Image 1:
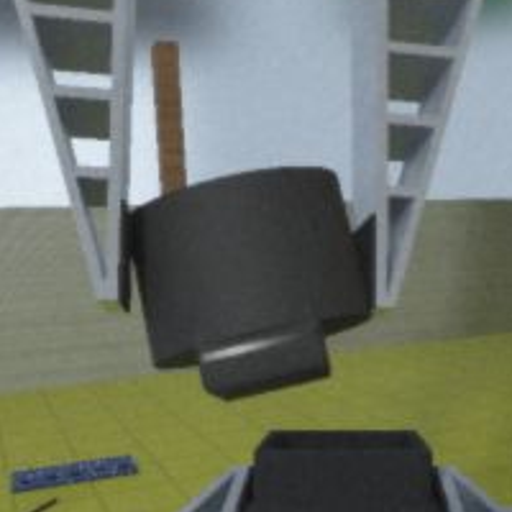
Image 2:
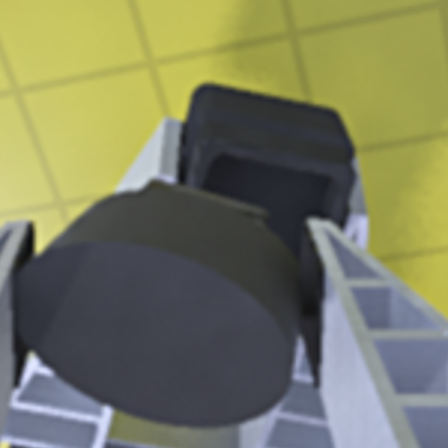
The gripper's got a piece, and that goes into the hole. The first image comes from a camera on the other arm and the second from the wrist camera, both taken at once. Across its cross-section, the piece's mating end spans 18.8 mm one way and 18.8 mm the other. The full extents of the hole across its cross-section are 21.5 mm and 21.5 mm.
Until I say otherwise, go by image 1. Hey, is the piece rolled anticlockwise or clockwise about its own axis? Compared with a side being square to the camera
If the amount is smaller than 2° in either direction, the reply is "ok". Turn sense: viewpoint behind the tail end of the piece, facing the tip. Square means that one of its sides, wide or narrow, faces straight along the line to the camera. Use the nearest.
clockwise
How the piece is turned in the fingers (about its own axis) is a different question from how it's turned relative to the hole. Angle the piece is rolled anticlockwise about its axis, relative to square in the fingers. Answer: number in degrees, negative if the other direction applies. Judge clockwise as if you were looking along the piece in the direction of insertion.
-13
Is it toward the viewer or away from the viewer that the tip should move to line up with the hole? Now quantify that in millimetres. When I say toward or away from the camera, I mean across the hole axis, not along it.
1.3 mm away
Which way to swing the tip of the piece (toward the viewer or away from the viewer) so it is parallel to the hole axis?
away
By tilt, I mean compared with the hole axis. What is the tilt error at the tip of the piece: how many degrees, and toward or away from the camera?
10° toward the camera
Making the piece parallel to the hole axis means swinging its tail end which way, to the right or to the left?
right
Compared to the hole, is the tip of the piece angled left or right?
Right.
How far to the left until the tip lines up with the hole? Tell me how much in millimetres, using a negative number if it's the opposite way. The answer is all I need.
-11.0
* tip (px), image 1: (273, 384)
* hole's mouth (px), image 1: (343, 438)
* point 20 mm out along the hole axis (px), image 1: (343, 313)
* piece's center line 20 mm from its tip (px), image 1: (246, 264)
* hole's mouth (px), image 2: (262, 224)
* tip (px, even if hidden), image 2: (195, 248)
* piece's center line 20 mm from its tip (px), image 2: (167, 298)
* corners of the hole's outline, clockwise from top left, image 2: (213, 152), (342, 179), (308, 292), (184, 267)
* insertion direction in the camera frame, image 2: [0.00, -0.29, 0.96]
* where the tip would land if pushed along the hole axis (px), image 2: (195, 220)
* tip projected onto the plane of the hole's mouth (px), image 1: (273, 440)
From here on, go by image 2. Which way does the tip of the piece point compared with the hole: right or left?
Right
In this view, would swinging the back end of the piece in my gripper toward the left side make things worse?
Yes
